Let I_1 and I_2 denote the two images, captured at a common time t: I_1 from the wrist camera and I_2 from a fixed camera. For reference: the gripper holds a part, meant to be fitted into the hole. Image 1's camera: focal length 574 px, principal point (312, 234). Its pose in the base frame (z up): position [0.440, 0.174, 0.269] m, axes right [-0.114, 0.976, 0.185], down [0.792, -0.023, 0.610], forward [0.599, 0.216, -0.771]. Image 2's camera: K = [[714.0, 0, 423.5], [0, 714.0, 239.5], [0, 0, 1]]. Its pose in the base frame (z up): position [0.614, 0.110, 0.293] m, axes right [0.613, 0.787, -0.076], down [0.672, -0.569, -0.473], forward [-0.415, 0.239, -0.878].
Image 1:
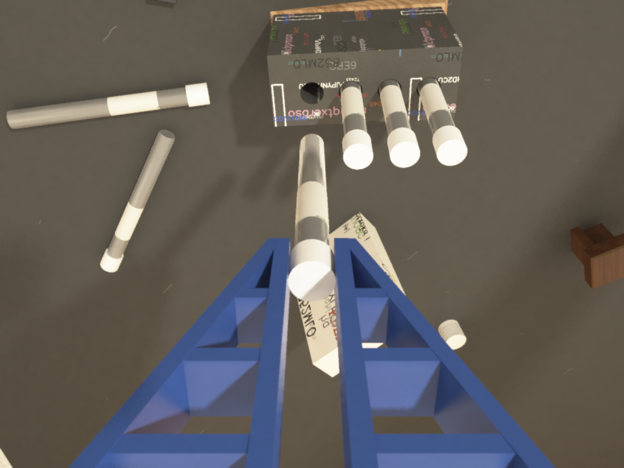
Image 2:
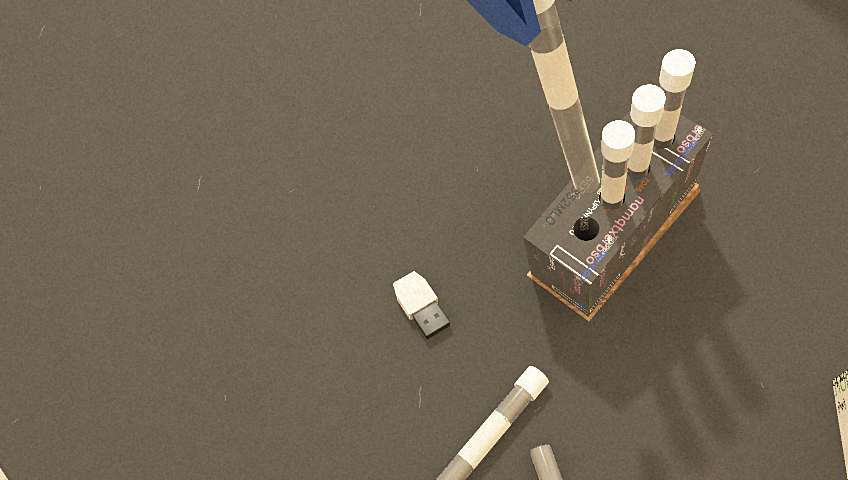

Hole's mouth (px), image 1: (312, 93)
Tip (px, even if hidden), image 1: (311, 144)
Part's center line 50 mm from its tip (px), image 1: (311, 201)
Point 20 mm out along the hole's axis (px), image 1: (311, 116)
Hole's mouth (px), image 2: (586, 228)
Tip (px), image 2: (587, 183)
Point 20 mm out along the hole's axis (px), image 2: (586, 208)
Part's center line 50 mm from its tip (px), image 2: (559, 86)
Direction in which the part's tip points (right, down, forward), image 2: [0.34, 0.46, 0.82]
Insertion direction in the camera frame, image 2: [0.20, 0.34, 0.92]
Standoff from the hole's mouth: 41.7 mm
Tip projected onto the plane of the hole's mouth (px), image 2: (586, 228)
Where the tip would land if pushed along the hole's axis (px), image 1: (312, 93)
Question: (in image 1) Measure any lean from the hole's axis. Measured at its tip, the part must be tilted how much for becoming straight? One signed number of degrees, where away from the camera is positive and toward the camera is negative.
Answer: -12°
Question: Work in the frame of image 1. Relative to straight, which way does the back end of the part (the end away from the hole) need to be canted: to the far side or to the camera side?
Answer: Far side
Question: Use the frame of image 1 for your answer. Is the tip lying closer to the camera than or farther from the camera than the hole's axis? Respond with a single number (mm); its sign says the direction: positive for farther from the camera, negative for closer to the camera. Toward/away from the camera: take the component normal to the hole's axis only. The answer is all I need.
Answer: -0.1
